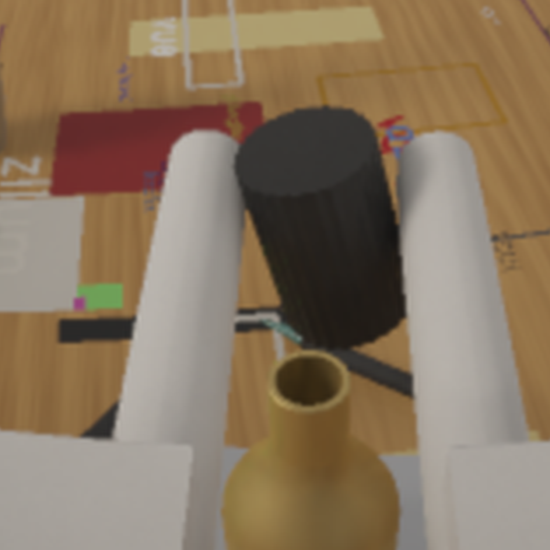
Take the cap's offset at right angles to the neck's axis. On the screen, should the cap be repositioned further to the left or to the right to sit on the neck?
It should be repositioned further to the left.

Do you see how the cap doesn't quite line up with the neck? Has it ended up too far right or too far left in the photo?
It's ended up too far right.

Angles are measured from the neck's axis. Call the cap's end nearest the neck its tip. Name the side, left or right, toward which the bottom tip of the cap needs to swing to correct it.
left

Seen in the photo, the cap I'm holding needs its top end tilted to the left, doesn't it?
No

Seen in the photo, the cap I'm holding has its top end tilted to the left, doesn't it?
Yes

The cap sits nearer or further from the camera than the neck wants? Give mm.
Nearer, 4 mm.

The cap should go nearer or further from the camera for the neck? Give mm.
Further, 4 mm.
